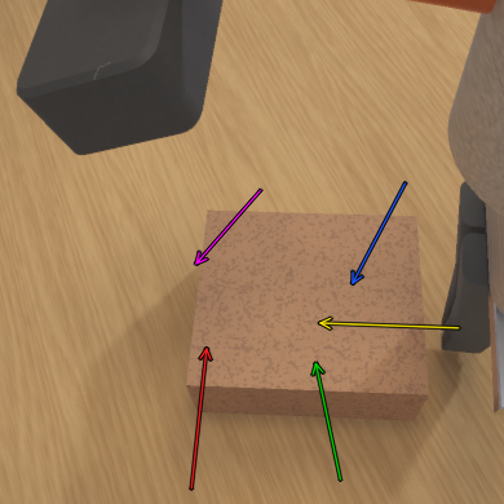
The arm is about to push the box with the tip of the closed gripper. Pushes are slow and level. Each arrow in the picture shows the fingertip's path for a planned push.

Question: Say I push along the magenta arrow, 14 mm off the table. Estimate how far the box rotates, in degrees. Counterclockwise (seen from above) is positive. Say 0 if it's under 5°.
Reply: 22
